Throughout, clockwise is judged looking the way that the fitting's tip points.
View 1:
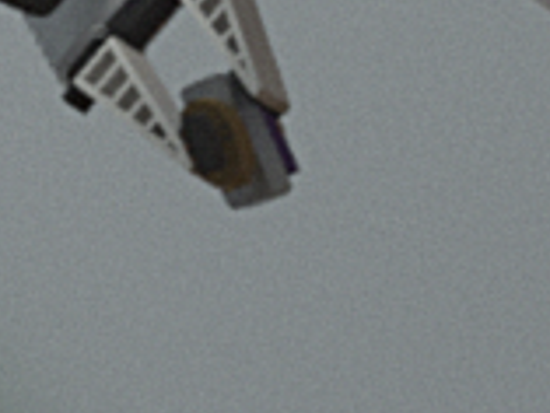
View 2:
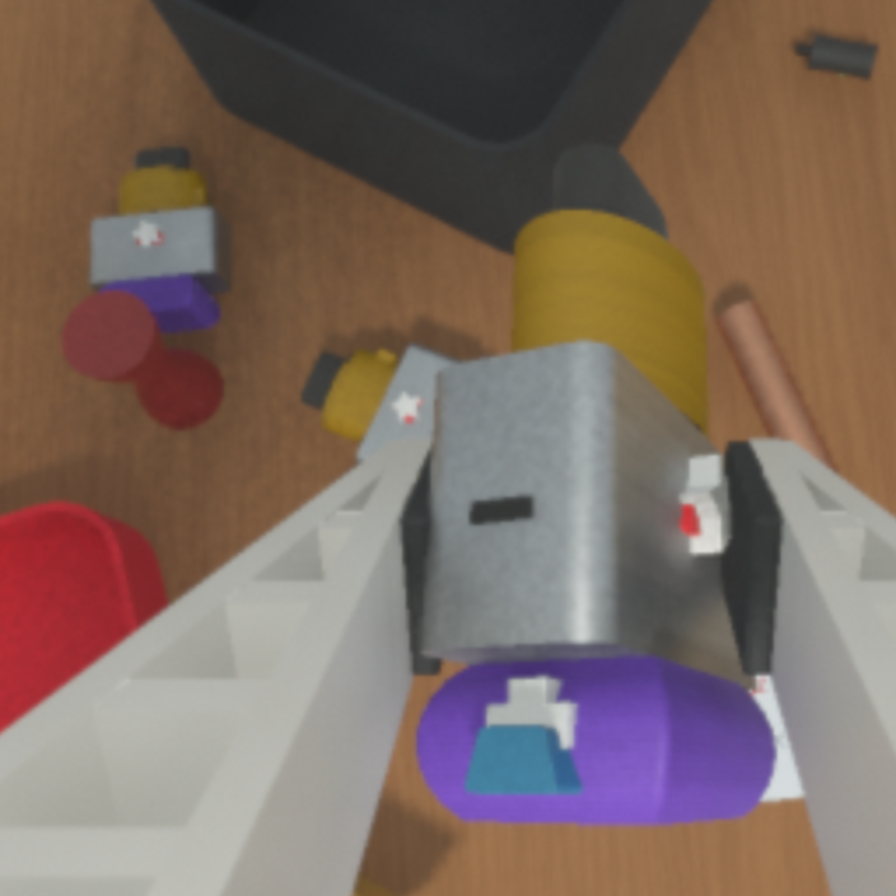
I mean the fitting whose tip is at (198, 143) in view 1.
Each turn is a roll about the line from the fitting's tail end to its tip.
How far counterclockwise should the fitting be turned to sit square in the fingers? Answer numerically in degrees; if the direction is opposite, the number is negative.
-24

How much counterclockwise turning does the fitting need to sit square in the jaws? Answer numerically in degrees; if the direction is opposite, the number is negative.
-24
